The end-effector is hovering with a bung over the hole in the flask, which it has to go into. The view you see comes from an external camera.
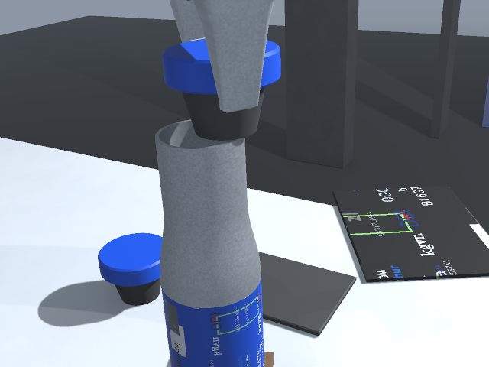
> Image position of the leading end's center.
(226, 130)

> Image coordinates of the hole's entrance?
(199, 132)

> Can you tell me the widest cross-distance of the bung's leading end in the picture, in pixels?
61 px

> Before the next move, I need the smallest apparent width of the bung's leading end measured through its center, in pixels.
20 px

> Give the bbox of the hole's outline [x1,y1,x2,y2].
[159, 119, 240, 147]

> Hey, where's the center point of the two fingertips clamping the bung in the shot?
(221, 90)

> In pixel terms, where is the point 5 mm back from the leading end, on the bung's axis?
(225, 116)

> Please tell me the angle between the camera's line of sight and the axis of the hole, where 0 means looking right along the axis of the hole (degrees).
70.5°

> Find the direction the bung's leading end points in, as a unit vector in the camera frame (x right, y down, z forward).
[0.04, 0.91, 0.41]

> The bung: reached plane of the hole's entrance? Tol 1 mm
Yes

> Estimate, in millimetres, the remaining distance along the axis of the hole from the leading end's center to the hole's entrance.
0.6 mm

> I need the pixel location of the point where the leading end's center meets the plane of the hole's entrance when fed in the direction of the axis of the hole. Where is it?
(226, 131)

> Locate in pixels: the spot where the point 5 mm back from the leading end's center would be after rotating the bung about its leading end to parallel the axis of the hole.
(225, 116)

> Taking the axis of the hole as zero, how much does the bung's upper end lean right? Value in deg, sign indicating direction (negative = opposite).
-0.1

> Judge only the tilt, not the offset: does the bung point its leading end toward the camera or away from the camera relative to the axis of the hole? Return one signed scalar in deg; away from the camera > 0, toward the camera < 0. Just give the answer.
-0.8
